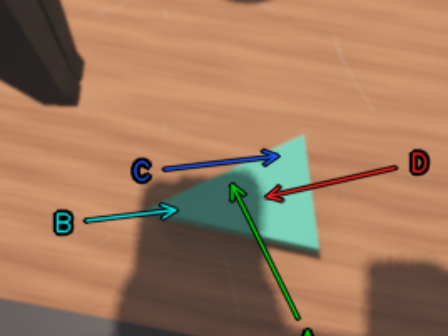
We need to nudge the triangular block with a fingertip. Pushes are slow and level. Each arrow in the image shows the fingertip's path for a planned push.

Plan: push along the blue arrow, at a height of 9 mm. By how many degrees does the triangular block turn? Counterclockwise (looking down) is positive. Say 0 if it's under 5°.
-11

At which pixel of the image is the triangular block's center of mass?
[257, 200]

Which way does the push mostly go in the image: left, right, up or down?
right

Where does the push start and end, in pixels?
From [164, 169] to [277, 156]
